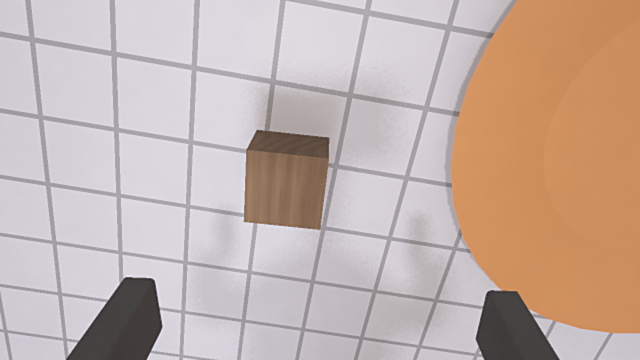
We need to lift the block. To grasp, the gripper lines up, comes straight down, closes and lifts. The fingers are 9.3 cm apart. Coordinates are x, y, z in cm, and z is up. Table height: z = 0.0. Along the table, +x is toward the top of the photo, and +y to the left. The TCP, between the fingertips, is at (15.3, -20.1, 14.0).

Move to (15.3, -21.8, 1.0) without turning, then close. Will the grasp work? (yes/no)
no

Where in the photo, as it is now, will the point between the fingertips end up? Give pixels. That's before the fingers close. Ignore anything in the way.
(354, 153)

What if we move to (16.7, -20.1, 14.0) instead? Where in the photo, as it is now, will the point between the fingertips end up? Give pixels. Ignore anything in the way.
(319, 270)
